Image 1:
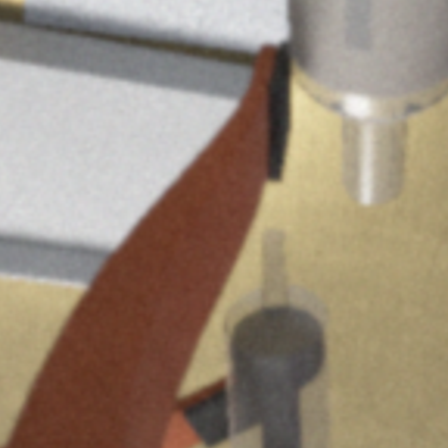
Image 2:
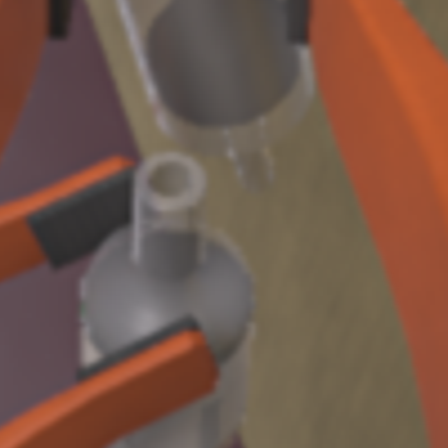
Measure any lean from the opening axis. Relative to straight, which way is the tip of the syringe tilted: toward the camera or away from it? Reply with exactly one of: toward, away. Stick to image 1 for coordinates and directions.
away
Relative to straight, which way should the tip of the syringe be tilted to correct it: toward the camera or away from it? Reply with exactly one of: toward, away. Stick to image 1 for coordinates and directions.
toward
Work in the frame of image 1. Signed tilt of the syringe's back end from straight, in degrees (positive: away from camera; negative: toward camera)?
-12.1°
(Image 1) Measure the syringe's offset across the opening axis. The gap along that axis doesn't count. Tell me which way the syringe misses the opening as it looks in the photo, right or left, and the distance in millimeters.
Left, 19.1 millimeters
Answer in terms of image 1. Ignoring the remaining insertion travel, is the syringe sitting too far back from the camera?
Yes.
